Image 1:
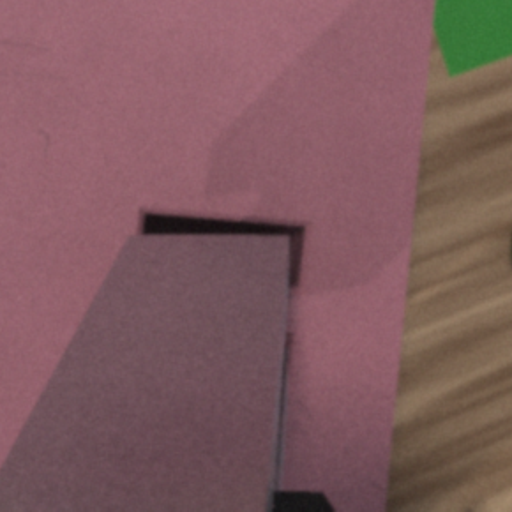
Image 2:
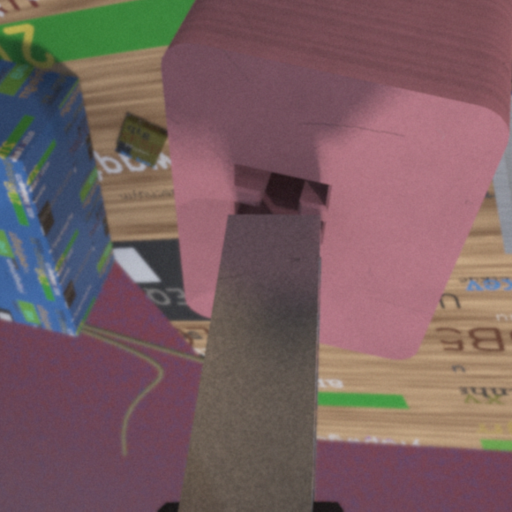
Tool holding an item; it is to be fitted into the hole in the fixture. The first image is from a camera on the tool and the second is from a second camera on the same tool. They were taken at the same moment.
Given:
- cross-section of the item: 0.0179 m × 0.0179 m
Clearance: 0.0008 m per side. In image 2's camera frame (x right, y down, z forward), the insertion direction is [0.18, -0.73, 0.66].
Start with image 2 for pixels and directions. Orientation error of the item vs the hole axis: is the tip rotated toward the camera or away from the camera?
Away

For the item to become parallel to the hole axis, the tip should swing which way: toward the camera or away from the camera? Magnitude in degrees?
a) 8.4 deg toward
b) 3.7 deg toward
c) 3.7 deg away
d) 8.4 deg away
a

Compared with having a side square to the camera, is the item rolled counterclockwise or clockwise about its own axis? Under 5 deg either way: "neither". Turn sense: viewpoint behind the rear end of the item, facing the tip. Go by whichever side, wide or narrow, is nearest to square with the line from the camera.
Counterclockwise

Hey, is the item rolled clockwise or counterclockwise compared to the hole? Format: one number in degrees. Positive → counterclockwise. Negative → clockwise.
6.6

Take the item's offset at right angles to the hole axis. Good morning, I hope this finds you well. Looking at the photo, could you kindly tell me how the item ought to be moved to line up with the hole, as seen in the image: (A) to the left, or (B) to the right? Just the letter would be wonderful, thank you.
A

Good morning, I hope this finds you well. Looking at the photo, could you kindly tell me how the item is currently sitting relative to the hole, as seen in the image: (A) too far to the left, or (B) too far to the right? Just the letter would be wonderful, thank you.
B

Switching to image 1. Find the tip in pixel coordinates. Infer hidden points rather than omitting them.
(208, 313)

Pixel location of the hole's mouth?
(216, 305)

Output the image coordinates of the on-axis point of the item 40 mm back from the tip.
(171, 459)

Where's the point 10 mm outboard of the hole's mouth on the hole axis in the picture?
(227, 321)

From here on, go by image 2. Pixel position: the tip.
(277, 242)

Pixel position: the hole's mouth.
(278, 205)

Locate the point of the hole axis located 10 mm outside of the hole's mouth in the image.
(266, 243)

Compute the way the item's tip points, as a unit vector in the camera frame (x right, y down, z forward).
[-0.01, -0.67, 0.74]

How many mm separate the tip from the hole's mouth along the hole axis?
8.7 mm

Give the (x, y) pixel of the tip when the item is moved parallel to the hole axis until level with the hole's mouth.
(287, 209)

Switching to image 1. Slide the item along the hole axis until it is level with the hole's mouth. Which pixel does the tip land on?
(200, 299)

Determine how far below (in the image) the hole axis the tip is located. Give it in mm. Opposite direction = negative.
-0.7

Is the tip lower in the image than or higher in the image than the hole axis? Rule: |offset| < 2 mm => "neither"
neither
